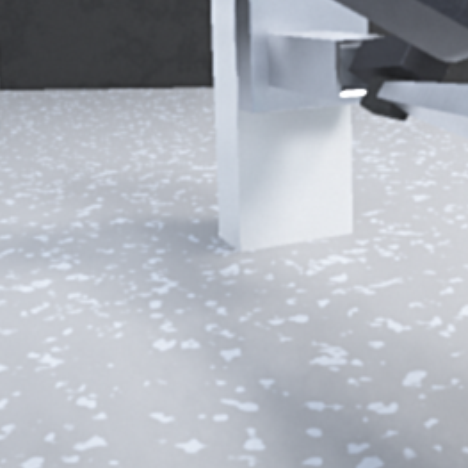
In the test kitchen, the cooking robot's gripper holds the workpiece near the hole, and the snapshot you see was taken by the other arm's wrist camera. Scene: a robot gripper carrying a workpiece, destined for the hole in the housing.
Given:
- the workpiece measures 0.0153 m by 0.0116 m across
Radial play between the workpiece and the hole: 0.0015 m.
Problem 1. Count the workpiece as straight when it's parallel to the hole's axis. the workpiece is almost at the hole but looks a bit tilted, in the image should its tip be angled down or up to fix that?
its tip should be angled up.

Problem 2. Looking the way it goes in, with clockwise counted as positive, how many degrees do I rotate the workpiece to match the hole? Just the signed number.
-34
